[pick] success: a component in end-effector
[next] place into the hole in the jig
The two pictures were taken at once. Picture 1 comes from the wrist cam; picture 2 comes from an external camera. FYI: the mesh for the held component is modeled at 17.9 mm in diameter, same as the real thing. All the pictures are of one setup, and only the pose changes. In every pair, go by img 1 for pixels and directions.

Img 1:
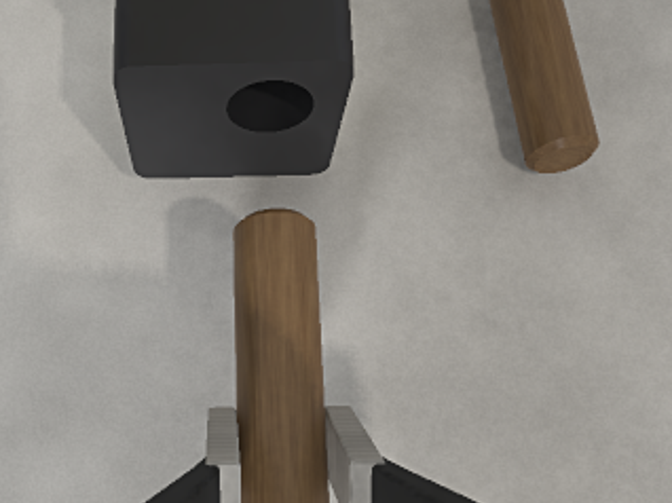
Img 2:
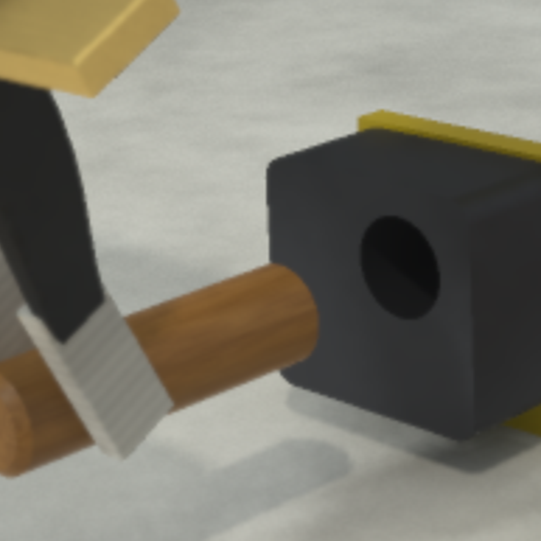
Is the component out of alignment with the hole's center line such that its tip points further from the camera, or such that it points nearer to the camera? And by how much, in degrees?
0°

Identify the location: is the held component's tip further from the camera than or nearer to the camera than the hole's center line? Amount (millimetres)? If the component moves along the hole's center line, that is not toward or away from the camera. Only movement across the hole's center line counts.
0.0 mm

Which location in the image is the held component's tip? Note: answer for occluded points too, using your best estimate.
(273, 223)

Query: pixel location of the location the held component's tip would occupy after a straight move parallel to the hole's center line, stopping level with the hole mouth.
(269, 107)

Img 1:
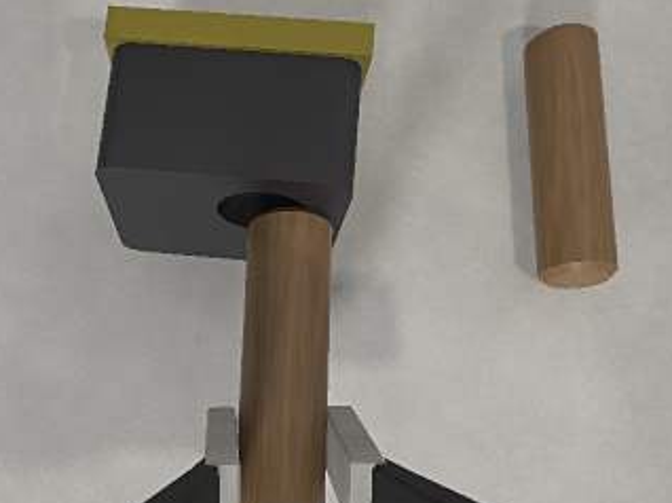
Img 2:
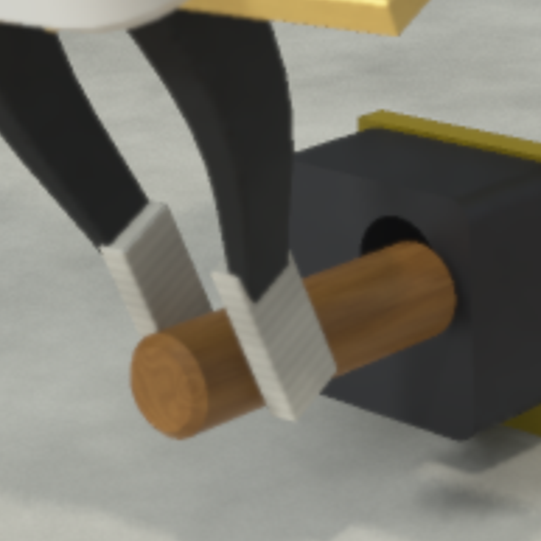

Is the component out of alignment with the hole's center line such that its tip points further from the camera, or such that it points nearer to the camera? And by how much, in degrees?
2° further

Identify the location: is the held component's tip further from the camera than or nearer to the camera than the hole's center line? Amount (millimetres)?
2.5 mm further

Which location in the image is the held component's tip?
(290, 221)

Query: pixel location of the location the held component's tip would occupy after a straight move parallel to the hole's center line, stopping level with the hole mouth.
(290, 219)

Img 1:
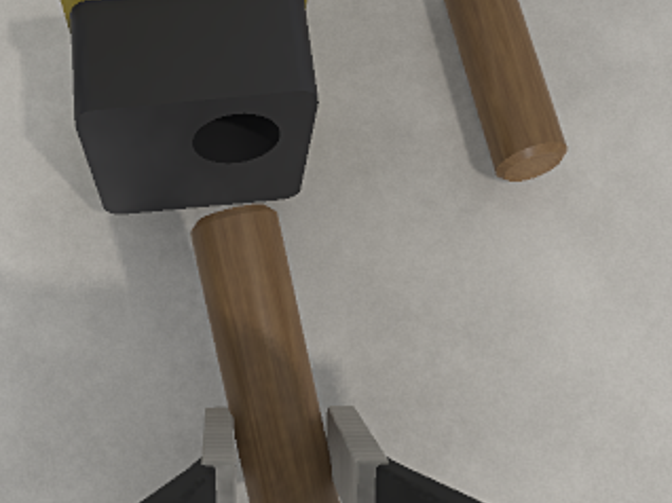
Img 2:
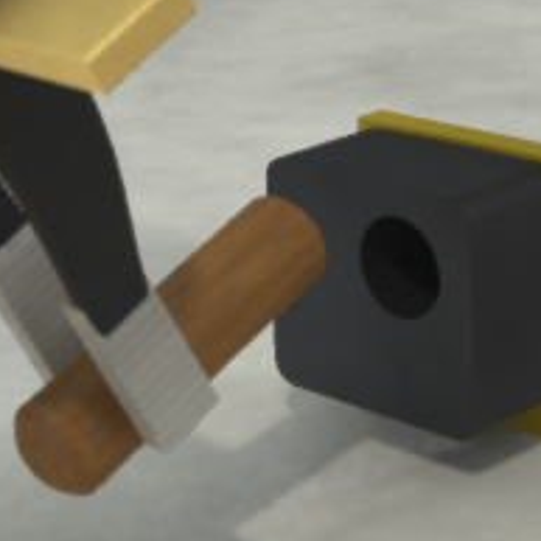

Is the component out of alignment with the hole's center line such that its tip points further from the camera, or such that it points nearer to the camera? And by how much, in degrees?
17° nearer

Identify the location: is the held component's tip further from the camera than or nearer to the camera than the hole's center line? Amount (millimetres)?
12.5 mm nearer

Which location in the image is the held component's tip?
(231, 214)

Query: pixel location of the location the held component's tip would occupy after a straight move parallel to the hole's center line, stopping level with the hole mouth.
(220, 108)

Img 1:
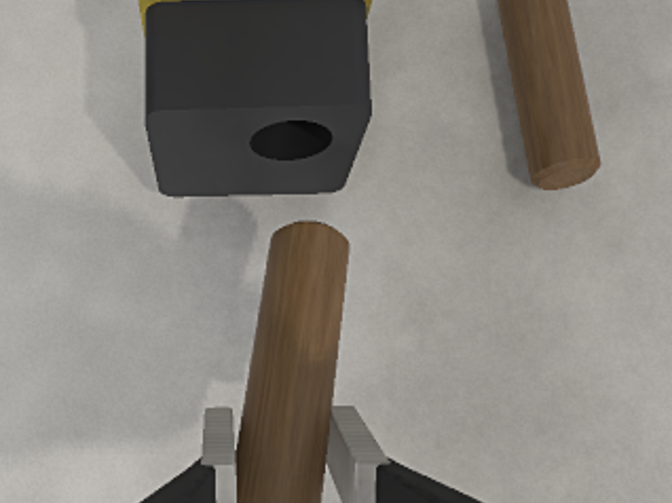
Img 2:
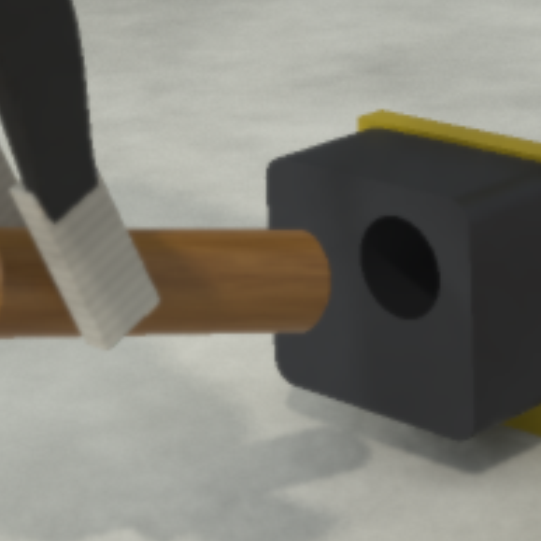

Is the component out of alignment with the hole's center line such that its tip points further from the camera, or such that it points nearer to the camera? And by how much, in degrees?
14° further

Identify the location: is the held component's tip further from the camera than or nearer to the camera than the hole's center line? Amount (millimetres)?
5.3 mm nearer

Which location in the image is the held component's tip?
(310, 239)

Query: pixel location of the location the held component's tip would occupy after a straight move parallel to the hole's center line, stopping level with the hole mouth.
(306, 129)
